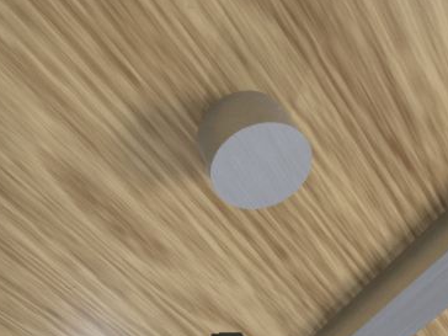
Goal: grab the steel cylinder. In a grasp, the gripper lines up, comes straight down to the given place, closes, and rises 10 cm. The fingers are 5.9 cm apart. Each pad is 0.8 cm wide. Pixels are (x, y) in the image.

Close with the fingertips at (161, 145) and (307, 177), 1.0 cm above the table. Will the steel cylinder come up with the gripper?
Yes.
